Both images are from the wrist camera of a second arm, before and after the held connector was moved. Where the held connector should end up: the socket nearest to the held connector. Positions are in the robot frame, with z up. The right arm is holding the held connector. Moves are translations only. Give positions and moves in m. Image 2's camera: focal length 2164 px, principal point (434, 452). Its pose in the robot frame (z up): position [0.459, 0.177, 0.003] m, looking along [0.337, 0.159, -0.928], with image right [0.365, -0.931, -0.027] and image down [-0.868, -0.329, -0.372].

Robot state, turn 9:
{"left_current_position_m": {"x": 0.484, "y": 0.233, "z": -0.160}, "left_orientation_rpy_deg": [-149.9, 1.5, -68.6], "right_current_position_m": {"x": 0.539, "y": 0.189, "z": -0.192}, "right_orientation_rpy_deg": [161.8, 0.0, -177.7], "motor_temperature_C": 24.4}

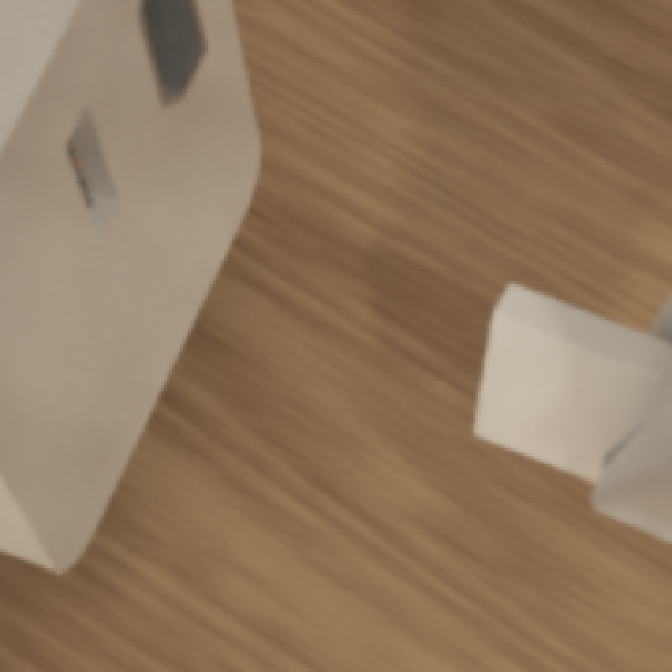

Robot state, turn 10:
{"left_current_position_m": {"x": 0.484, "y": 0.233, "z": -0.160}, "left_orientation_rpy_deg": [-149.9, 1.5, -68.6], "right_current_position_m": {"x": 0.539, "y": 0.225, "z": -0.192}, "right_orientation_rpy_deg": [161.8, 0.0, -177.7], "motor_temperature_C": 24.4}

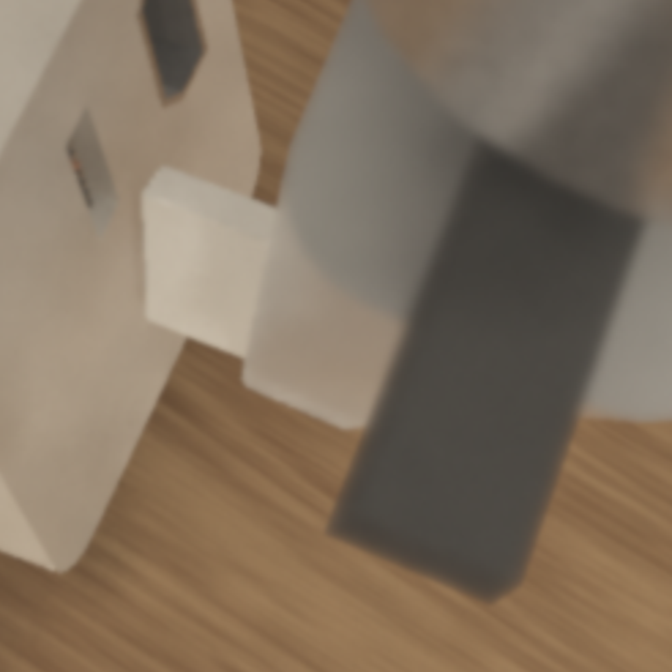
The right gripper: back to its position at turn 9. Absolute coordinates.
{"x": 0.539, "y": 0.189, "z": -0.192}
